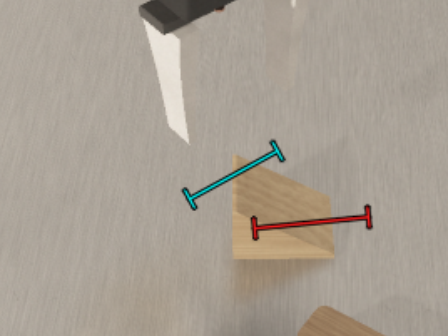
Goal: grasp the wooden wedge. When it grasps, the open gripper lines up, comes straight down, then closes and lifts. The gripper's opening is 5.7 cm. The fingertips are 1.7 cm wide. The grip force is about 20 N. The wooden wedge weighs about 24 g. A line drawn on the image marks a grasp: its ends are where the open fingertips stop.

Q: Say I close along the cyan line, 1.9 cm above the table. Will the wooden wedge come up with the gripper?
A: No.
